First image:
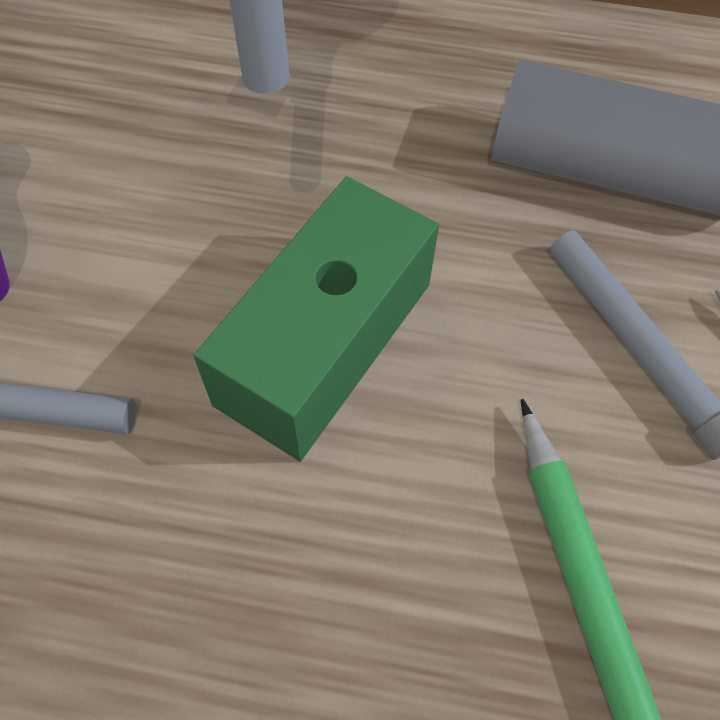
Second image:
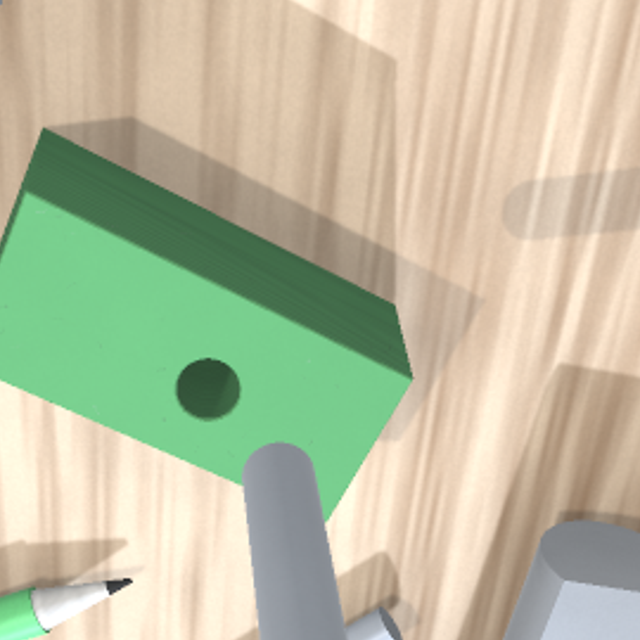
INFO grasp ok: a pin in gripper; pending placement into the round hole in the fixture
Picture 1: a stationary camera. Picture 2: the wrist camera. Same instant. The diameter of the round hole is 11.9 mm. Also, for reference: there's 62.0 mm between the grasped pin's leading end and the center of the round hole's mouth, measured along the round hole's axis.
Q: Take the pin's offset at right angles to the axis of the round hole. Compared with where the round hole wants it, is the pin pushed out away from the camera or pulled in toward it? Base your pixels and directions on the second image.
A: Pulled in
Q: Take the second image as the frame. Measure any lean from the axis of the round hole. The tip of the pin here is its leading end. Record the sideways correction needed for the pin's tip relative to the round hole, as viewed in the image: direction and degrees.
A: Right, 2°
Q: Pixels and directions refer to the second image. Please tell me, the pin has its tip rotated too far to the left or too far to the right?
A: Too far to the left.
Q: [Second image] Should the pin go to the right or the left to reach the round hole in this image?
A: The left
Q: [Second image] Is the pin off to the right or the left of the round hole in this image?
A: The right
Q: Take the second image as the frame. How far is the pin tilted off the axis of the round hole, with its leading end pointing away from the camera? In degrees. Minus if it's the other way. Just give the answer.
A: 1
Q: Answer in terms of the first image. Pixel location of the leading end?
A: [266, 77]
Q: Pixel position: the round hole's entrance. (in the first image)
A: [335, 276]
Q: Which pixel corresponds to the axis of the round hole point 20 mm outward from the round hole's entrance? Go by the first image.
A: [334, 234]
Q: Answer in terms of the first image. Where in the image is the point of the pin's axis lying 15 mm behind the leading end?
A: [258, 19]
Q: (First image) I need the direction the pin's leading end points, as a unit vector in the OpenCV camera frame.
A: [0.00, 0.50, 0.87]
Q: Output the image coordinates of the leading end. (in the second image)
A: [278, 476]
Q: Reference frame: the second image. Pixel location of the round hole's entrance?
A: [208, 389]
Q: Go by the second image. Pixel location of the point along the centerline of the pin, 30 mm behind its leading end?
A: [295, 587]
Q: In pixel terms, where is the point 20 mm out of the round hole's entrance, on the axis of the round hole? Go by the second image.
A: [208, 441]
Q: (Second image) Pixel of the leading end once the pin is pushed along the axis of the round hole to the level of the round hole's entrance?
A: [265, 302]
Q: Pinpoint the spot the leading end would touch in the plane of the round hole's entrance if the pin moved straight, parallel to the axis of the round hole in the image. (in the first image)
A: [285, 242]
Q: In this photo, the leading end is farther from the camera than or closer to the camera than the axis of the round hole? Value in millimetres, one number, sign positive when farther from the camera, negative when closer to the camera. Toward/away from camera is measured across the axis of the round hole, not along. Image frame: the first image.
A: 13.5
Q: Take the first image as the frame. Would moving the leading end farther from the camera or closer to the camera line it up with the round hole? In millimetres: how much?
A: Closer, 13.5 mm
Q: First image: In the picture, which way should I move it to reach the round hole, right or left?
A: right
